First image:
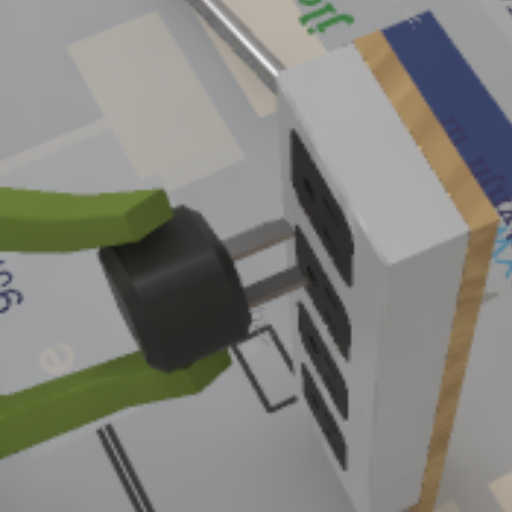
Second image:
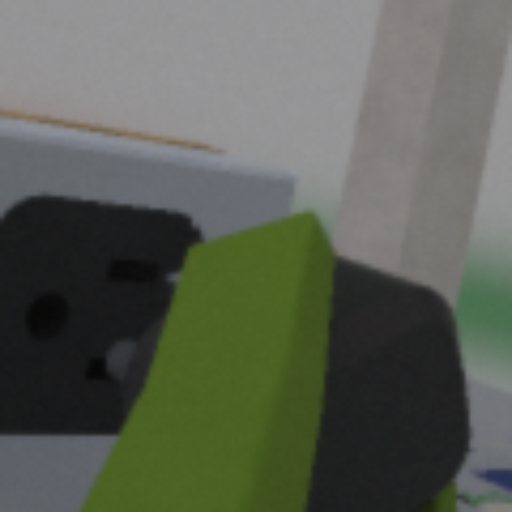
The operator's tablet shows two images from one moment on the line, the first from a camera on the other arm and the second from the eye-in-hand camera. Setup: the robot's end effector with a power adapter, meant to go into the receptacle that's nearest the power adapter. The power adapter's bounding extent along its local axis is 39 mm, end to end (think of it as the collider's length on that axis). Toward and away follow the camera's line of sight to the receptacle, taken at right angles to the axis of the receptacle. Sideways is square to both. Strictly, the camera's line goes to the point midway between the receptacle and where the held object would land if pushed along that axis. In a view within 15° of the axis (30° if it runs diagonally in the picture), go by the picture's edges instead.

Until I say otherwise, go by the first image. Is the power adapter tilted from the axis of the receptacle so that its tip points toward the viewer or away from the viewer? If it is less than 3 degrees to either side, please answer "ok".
ok
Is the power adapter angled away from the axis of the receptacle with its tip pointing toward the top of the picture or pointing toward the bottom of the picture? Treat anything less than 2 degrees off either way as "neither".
neither
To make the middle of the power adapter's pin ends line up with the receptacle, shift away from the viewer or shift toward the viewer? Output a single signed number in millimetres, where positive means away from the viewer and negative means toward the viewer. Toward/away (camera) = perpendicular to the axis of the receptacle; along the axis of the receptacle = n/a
2.7
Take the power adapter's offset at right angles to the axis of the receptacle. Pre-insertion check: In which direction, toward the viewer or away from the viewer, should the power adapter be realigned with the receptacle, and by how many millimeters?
Away from the viewer, 2.7 mm
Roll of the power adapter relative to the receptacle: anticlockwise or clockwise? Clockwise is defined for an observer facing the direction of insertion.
Anticlockwise
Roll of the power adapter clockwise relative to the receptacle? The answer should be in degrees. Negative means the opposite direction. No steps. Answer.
-28.0
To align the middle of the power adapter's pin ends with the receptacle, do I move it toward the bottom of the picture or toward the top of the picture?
Up
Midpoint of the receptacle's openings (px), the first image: [320, 209]
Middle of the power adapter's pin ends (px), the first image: [288, 240]
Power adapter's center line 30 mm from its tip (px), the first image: [160, 293]
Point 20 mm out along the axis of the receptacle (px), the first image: [238, 243]
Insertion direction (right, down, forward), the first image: [0.89, -0.40, 0.23]
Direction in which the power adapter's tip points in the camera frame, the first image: [0.89, -0.40, 0.23]
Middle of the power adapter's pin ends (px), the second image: [161, 336]
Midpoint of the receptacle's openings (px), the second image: [88, 318]
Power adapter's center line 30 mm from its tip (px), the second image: [319, 416]
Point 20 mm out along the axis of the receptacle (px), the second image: [177, 365]
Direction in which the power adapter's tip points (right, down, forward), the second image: [-0.63, -0.08, 0.77]
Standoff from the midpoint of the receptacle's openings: 10.0 mm
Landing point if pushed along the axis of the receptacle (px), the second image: [118, 315]
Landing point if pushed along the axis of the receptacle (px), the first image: [329, 222]
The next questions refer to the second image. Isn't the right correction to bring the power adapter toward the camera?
Yes
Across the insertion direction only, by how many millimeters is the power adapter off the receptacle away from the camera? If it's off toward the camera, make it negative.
+3.8 mm
